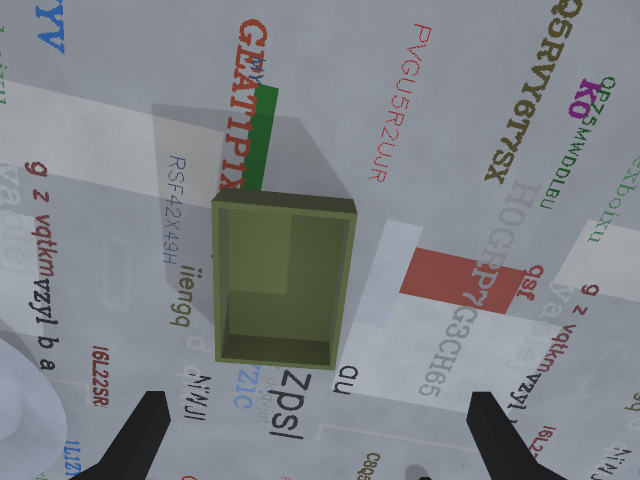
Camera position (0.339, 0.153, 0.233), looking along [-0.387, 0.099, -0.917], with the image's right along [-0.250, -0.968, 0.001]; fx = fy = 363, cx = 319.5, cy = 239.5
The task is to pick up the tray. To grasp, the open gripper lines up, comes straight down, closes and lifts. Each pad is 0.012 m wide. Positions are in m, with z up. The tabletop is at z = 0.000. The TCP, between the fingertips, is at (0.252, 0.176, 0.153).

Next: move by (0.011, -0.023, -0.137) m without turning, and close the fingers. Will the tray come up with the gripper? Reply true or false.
false
